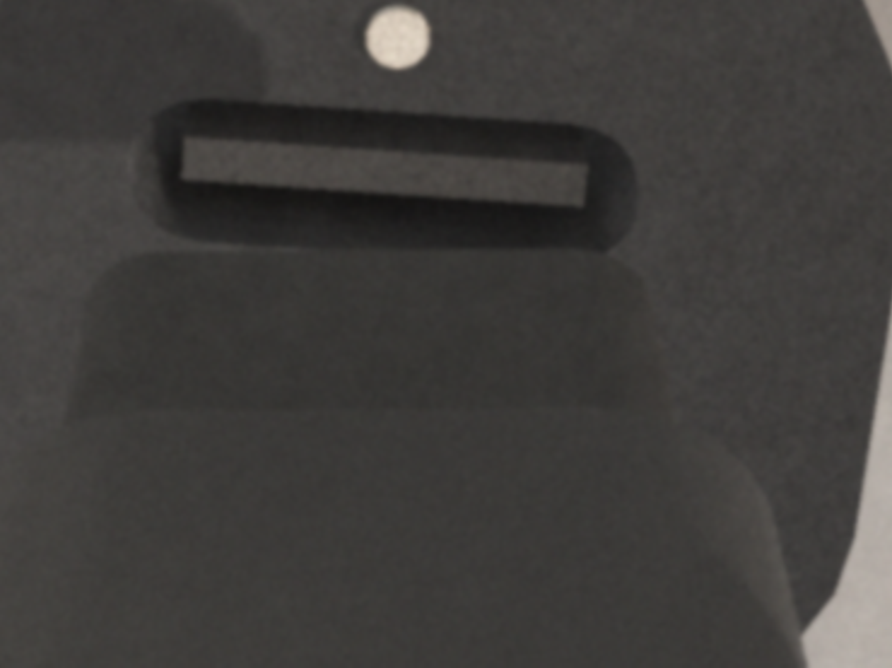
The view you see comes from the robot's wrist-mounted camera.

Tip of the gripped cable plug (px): [368, 320]
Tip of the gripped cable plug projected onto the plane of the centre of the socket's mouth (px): [369, 158]
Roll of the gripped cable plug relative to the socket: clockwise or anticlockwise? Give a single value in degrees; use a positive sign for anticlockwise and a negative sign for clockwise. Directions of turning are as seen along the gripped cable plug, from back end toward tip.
4
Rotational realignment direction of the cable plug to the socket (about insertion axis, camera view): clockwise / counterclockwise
clockwise
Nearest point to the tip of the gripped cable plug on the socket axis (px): [385, 347]
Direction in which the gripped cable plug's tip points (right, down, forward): [-0.01, -0.37, 0.93]
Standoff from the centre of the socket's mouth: 10.1 mm
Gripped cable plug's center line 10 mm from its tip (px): [371, 538]
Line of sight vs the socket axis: 28°
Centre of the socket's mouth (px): [384, 183]
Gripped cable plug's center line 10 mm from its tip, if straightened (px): [367, 524]
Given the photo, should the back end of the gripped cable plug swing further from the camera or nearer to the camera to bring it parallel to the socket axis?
Nearer
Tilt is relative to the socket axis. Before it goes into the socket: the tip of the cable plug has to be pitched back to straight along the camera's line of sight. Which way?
Away from the lens
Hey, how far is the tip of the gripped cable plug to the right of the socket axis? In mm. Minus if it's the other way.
-0.5
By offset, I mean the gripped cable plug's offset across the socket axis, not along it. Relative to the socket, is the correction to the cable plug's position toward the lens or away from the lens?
Away from the lens
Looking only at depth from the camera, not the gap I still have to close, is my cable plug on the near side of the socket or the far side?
It's on the near side.
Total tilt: 3°
